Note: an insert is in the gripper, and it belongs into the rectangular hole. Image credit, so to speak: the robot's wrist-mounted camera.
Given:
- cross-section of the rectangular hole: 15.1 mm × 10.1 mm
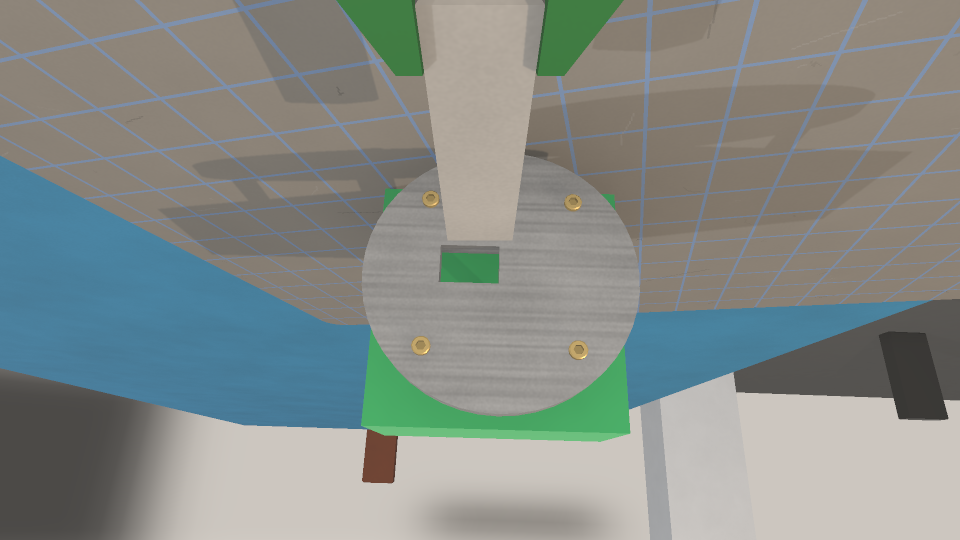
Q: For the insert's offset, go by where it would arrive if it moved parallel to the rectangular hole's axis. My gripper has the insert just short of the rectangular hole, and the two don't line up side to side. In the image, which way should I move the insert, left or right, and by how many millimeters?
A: Left, 2.6 mm
